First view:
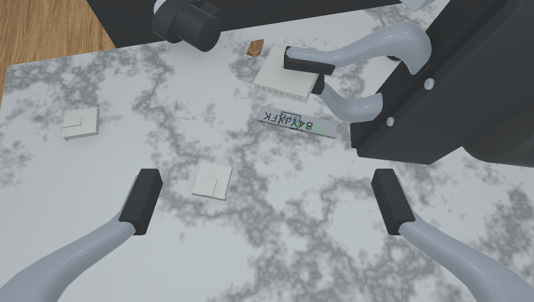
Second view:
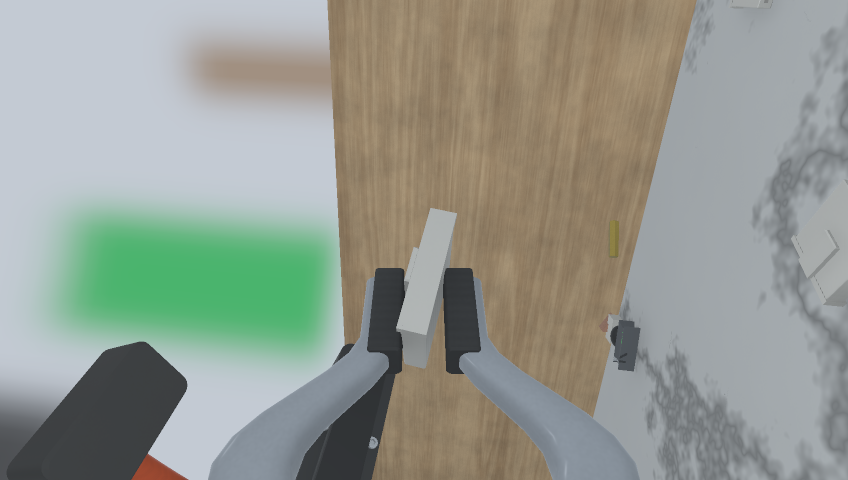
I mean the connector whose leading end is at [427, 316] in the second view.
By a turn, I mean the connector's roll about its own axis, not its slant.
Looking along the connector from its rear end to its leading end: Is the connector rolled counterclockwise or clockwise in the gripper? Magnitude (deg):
clockwise, 14°

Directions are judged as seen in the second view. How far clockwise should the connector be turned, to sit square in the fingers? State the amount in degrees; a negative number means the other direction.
-14

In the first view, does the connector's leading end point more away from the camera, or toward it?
toward
